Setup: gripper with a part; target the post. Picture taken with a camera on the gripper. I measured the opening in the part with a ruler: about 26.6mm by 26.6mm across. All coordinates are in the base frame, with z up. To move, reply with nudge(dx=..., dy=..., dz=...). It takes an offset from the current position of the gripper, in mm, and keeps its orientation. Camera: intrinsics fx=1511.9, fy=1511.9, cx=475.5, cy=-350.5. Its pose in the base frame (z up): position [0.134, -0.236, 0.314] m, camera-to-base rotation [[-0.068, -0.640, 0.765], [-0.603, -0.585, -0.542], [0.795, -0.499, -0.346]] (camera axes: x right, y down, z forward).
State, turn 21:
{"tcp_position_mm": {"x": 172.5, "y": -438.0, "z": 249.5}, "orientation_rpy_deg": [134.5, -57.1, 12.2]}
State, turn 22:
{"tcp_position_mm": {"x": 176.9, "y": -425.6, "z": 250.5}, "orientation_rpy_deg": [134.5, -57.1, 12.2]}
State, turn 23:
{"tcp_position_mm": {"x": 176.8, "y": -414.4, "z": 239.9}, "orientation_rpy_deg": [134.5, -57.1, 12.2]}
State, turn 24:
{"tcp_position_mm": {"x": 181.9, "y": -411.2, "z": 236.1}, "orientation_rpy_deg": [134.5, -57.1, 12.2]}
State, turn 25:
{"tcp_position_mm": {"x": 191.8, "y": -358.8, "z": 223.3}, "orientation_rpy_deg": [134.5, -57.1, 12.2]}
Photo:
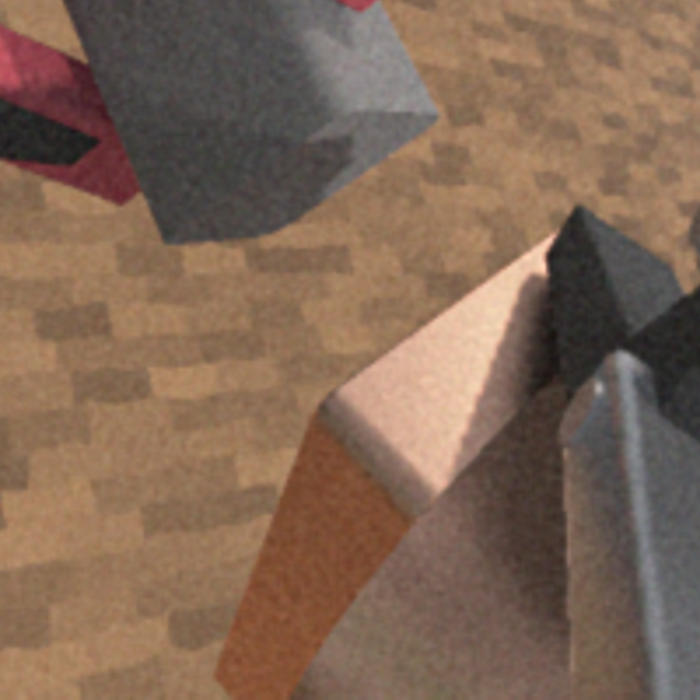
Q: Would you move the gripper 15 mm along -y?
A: nudge(dx=0.0, dy=-15.0, dz=0.0)
